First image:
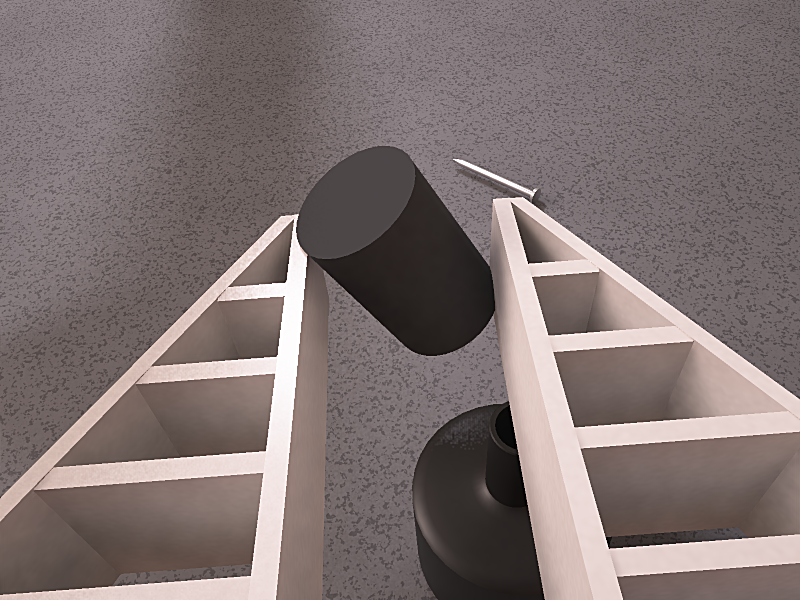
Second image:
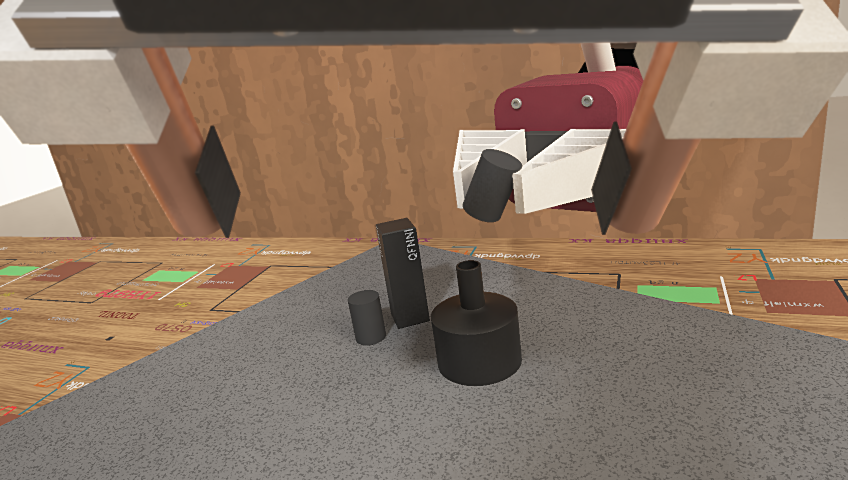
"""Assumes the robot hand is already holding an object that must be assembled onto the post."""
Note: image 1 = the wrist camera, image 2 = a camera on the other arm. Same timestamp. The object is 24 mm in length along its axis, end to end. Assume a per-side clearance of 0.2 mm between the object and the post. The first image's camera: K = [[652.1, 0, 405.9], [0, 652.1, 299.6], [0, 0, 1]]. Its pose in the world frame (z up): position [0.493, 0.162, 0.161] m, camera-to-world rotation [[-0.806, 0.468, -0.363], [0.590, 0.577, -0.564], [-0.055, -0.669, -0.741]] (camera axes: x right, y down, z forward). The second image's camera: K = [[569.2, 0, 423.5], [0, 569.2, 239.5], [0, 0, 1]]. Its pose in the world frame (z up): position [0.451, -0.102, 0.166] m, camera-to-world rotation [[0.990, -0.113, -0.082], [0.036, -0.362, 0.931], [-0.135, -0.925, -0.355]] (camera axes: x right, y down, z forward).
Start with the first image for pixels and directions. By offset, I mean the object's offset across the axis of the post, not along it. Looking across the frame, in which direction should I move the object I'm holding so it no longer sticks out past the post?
To the right.

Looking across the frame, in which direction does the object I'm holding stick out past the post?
To the left.

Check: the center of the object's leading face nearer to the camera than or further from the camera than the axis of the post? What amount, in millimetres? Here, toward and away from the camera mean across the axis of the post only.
Further, 2 mm

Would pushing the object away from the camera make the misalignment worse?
Yes

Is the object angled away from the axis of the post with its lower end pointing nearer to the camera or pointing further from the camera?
Further

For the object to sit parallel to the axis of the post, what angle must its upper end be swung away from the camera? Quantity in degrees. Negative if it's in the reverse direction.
9
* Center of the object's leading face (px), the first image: (445, 305)
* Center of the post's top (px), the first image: (522, 426)
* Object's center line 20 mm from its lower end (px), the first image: (370, 219)
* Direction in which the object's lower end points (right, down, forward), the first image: [0.49, 0.51, 0.70]
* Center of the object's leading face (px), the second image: (481, 211)
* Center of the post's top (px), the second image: (468, 265)
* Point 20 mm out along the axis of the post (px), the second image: (463, 221)
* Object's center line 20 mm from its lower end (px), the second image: (498, 167)
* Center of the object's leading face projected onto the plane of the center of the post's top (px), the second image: (487, 272)
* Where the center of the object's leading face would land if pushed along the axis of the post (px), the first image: (447, 410)

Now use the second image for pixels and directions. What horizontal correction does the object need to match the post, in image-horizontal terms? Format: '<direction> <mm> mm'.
left 8 mm

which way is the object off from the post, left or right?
right
